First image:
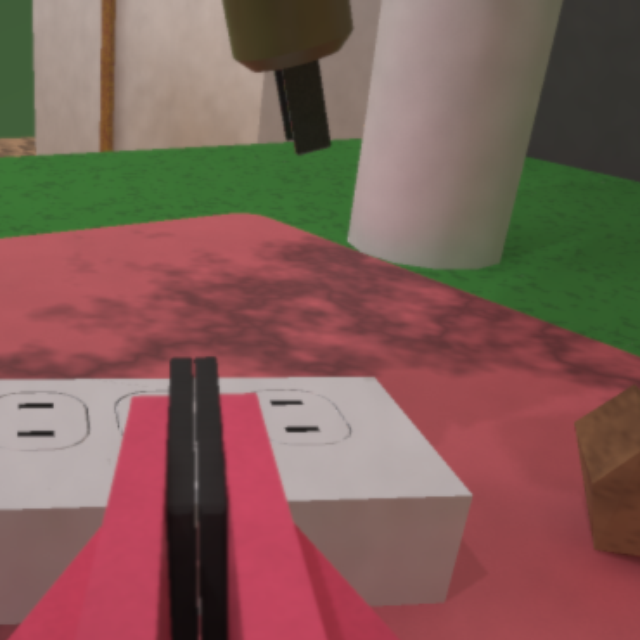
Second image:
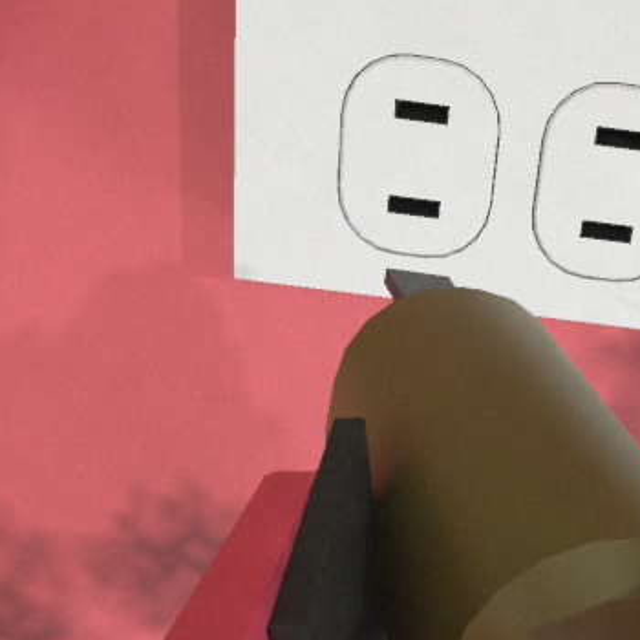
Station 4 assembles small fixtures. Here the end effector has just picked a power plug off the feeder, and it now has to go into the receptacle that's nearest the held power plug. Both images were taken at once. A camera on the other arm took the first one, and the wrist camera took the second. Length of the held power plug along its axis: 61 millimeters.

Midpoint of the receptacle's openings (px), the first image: [294, 415]
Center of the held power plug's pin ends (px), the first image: [307, 144]
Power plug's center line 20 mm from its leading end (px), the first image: [289, 27]
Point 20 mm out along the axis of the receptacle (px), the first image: [306, 326]
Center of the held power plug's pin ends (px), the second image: [403, 338]
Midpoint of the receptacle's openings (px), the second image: [417, 160]
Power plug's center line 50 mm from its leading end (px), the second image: [557, 624]
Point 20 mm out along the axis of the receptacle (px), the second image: [405, 199]
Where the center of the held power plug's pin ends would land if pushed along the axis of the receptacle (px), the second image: [437, 196]
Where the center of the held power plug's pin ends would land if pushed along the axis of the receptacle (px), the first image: [275, 406]

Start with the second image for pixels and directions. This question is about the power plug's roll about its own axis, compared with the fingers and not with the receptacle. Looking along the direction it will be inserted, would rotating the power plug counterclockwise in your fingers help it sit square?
Yes

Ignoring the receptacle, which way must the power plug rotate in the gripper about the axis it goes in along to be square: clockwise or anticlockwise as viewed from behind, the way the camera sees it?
anticlockwise

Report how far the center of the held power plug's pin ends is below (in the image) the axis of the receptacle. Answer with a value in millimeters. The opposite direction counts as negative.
4.8

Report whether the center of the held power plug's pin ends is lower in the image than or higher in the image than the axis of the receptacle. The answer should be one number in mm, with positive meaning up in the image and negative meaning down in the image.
-4.8

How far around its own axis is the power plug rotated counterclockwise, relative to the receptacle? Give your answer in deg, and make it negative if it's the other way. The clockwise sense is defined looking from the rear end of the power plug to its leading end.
-7

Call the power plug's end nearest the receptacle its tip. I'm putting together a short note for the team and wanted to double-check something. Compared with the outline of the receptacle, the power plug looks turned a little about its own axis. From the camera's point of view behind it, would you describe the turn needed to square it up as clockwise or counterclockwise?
Counterclockwise

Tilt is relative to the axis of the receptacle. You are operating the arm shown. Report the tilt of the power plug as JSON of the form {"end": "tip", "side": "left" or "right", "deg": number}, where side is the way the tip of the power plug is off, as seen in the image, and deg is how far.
{"end": "tip", "side": "left", "deg": 17}

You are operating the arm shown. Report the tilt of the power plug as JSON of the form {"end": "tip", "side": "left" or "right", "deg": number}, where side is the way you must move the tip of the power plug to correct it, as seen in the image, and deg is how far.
{"end": "tip", "side": "right", "deg": 17}

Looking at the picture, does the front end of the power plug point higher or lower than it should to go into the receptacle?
higher

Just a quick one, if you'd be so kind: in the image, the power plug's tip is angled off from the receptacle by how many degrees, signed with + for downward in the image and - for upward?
-2°

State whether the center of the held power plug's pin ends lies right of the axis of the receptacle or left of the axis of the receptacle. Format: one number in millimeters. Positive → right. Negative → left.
2.5

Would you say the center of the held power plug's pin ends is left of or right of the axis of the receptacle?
Right

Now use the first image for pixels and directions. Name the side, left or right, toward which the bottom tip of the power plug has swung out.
right
